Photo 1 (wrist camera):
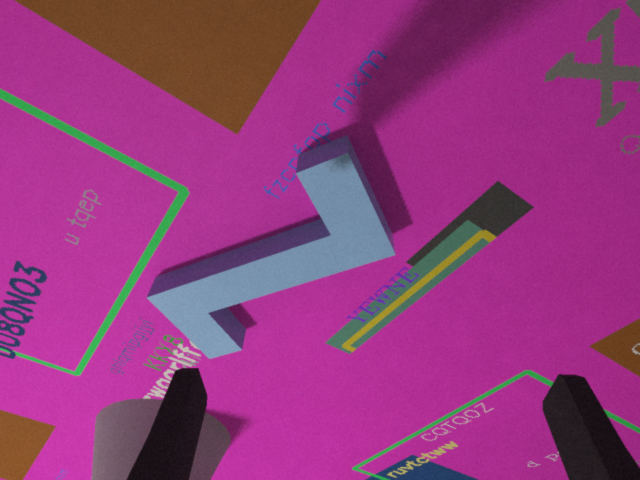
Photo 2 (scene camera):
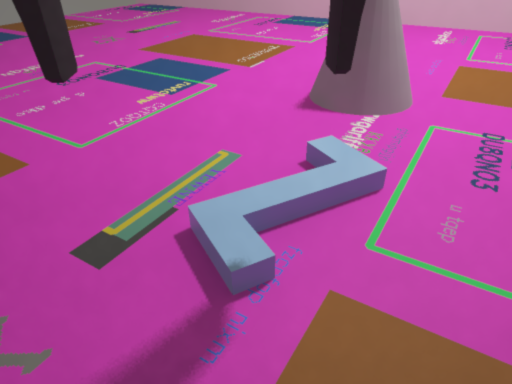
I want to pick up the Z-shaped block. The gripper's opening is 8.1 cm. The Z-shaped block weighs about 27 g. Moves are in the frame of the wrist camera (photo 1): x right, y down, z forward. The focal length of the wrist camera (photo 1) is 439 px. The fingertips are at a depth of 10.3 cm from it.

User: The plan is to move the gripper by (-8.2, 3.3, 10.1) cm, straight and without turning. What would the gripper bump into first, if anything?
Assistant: Nothing

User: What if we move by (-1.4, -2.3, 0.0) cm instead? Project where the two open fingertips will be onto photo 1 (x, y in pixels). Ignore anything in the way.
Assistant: (144, 286) and (489, 290)

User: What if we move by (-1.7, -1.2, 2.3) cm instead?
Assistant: (164, 316) and (446, 320)

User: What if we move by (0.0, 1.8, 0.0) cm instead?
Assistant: (203, 459) and (549, 467)

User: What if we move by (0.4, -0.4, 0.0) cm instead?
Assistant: (218, 367) and (565, 373)
